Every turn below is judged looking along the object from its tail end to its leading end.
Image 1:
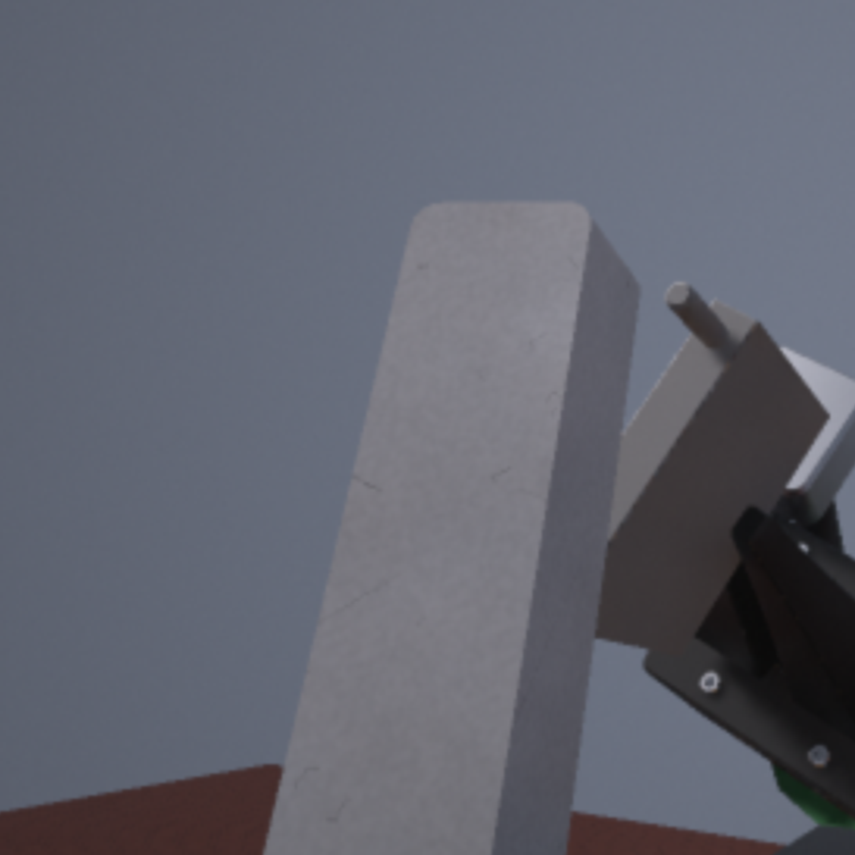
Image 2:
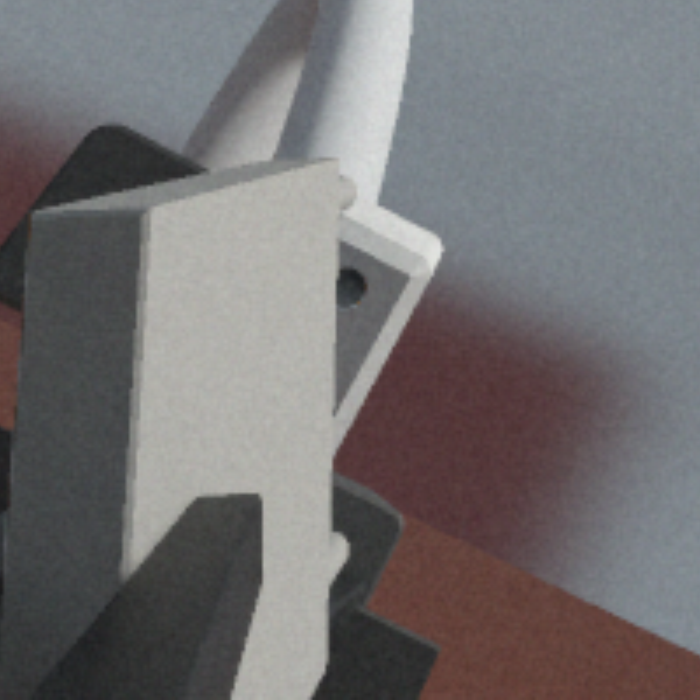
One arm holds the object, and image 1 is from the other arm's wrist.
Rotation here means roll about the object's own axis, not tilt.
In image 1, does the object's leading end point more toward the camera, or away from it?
Toward
